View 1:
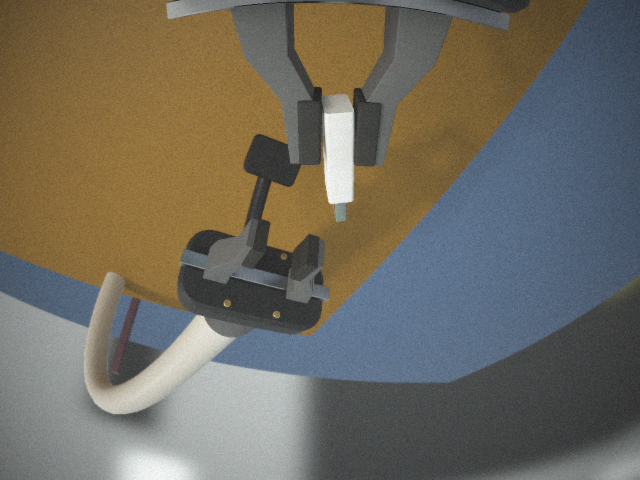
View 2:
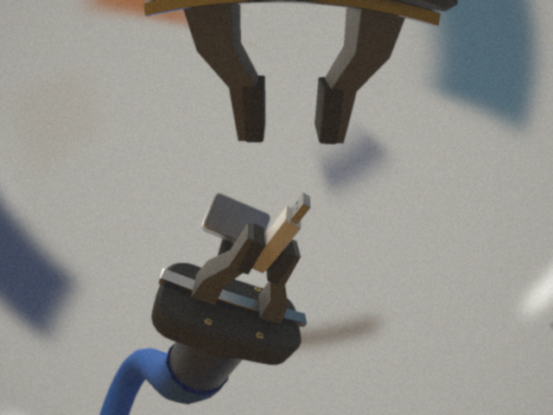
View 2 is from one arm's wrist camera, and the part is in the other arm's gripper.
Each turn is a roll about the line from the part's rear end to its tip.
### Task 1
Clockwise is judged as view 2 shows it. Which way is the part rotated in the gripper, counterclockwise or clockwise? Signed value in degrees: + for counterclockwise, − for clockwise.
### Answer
-7
